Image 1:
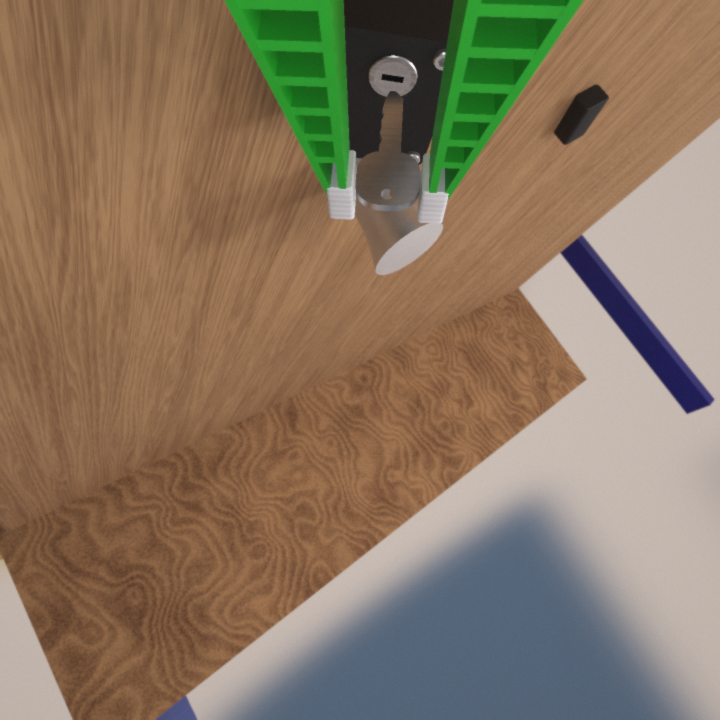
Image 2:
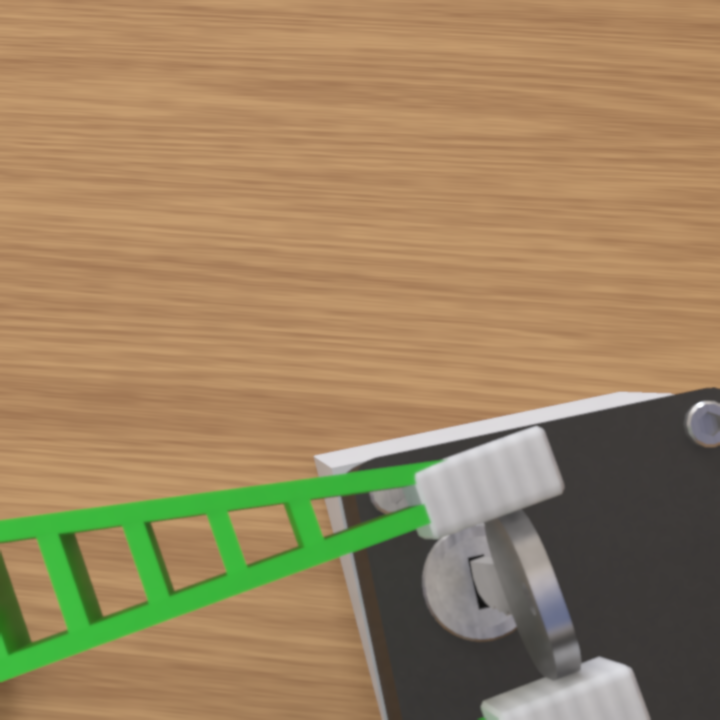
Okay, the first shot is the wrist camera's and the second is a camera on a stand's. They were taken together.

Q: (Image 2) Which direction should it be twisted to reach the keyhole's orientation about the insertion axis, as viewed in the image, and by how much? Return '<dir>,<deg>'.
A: clockwise,8
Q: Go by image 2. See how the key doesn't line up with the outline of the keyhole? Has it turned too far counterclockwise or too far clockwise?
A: counterclockwise
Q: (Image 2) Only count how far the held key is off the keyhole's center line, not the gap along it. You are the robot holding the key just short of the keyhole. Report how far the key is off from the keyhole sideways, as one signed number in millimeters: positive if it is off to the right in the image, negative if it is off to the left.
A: -1.1 mm
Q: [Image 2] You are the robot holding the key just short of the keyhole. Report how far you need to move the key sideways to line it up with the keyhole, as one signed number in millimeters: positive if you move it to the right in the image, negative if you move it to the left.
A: +1.1 mm
